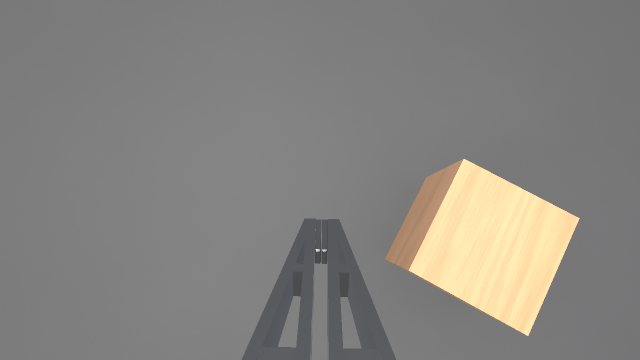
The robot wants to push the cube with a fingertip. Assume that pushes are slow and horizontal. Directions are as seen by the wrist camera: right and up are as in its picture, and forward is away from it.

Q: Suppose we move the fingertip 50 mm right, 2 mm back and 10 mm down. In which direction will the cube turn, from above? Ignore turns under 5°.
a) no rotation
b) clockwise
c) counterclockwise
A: c

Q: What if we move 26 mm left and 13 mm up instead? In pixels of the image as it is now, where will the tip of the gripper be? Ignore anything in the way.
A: (246, 187)

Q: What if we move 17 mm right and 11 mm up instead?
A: (373, 192)

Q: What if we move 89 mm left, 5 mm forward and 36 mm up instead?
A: (69, 122)

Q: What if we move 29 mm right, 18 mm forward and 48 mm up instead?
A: (396, 97)
